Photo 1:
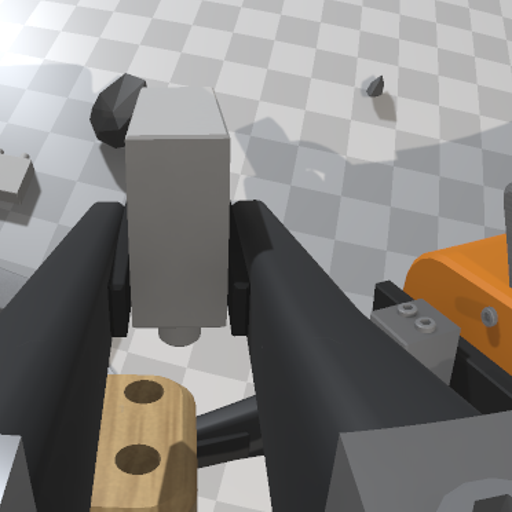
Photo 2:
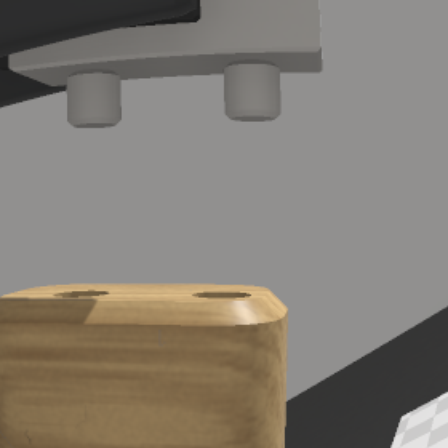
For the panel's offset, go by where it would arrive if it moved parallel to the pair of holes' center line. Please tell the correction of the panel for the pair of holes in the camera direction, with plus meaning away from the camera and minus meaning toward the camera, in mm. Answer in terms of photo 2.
+7.3 mm
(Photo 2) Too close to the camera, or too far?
Too close.
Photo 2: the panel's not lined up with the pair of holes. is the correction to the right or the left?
to the left
